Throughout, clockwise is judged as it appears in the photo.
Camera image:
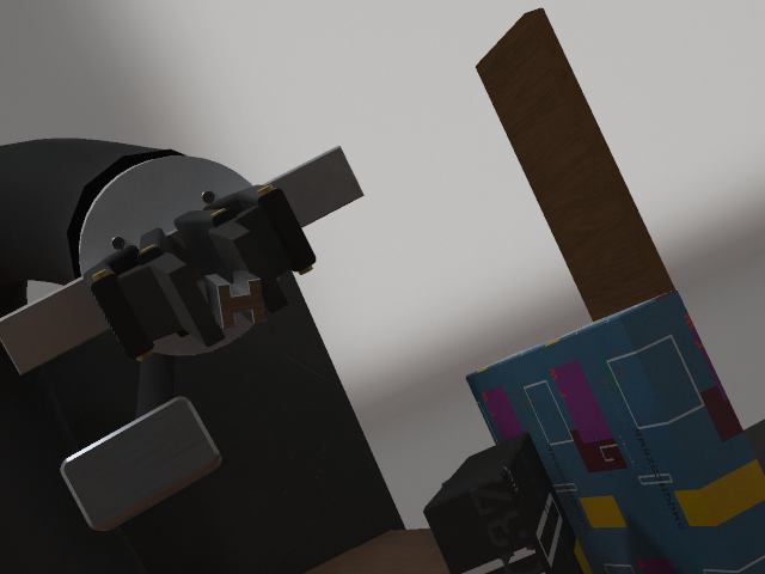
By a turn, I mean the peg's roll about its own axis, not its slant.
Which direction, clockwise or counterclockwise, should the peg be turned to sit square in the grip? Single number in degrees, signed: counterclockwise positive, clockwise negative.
+19.3
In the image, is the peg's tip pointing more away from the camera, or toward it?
Toward
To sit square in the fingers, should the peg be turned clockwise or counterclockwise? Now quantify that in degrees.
Counterclockwise, 19.3°
